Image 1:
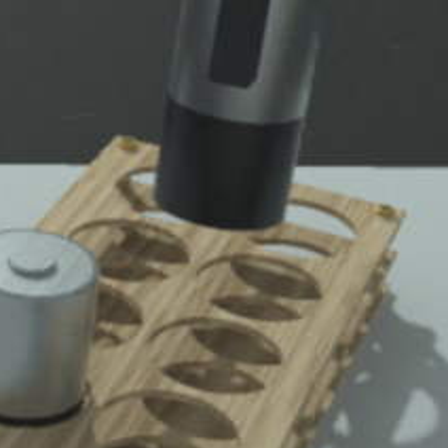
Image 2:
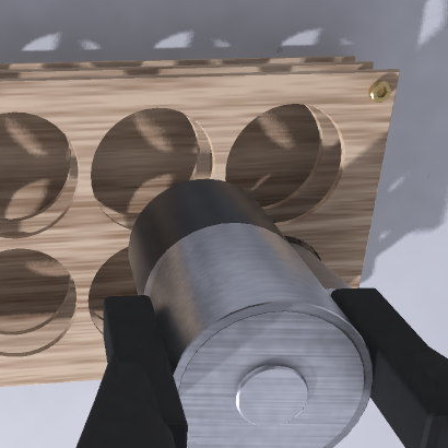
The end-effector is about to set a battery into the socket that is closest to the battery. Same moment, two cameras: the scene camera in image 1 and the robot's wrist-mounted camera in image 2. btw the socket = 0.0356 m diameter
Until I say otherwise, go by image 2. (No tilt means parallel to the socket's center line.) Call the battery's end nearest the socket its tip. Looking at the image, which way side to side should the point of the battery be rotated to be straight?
Left
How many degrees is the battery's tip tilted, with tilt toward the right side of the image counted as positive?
7°
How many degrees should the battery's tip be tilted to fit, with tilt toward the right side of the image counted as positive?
-7°
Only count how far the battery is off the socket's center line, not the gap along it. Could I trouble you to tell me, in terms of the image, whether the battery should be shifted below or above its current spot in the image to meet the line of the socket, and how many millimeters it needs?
Above, 5.5 mm
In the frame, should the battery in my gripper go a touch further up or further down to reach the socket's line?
up
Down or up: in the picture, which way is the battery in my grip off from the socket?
down
